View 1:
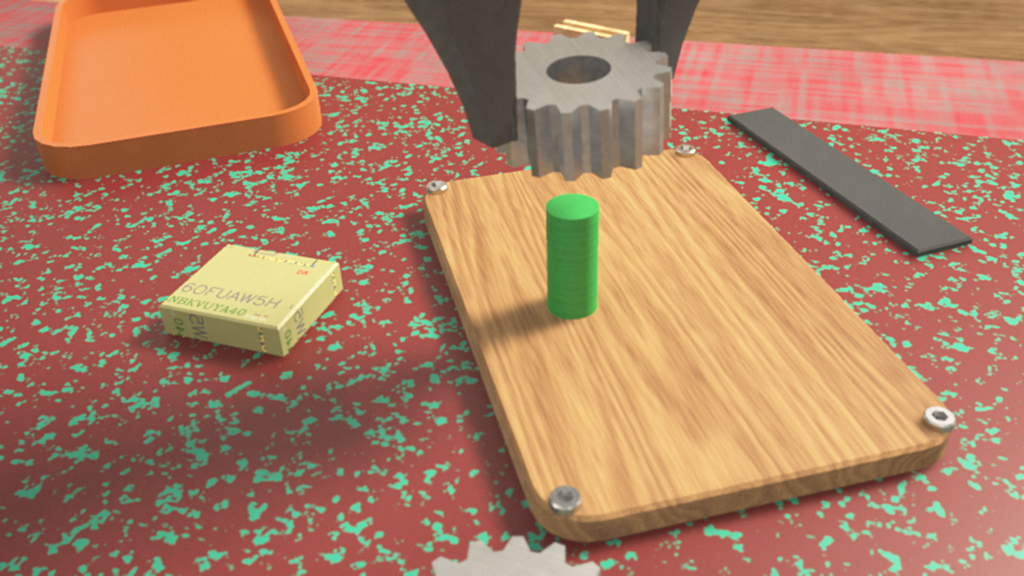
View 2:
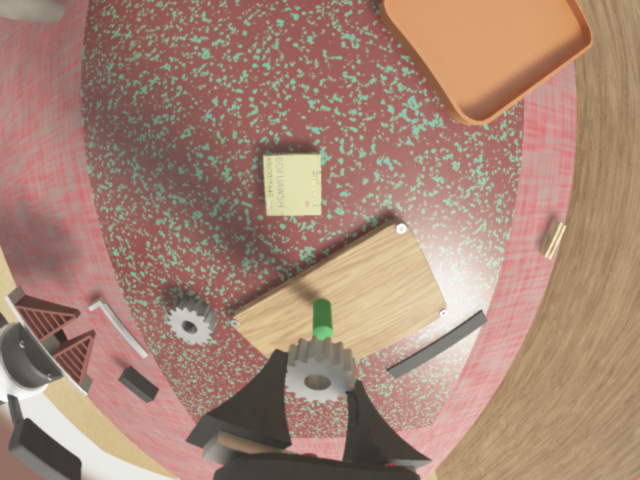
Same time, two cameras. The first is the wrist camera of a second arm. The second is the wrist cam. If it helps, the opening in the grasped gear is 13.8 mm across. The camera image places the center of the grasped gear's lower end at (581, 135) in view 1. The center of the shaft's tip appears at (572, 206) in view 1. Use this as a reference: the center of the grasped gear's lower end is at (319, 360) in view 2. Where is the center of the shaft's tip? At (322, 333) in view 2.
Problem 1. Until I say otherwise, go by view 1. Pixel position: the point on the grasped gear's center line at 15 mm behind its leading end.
(578, 72)
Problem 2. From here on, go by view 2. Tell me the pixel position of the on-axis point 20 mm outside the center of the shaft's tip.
(323, 358)
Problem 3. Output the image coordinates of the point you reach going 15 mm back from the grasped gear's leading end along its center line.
(317, 381)
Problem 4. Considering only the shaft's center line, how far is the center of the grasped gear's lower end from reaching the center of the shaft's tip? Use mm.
19 mm
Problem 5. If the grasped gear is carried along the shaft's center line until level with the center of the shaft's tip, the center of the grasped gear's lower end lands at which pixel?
(319, 337)
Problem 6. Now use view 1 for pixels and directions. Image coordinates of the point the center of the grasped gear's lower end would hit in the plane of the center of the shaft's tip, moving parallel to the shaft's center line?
(581, 211)
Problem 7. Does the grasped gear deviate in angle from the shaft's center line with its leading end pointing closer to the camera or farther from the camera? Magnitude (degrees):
Farther, 4.2 degrees
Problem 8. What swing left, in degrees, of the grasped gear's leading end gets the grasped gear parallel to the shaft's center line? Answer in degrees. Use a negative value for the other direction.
2.8
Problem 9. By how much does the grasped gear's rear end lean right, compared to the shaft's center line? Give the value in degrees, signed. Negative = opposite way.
-2.8
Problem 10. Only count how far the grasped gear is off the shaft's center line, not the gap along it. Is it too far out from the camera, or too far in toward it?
Too far in toward the camera, 3 mm.
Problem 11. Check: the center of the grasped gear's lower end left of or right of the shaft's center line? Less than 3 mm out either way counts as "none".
none
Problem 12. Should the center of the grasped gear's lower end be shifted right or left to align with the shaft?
Left
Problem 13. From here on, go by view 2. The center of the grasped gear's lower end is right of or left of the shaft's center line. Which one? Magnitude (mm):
Left, 2 mm
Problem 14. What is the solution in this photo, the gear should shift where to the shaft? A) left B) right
B
